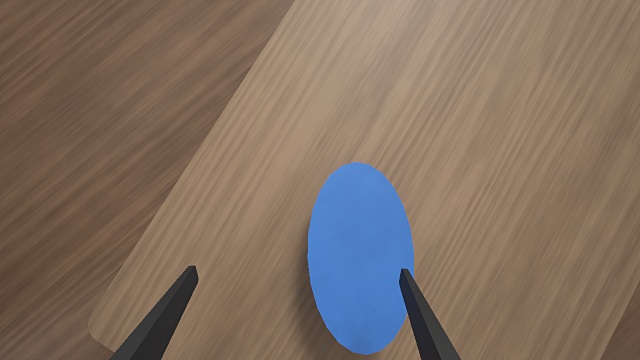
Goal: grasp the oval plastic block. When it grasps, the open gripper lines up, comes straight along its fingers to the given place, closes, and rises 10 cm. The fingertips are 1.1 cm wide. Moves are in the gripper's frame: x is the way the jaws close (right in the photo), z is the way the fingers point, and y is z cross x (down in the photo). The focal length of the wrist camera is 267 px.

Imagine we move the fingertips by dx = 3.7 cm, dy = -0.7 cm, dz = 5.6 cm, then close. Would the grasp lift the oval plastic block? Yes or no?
Yes

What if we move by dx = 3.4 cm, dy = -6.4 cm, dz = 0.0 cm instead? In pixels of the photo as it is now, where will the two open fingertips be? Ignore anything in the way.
[253, 149] and [510, 153]

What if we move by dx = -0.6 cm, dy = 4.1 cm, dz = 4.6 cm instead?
[226, 267] and [366, 269]
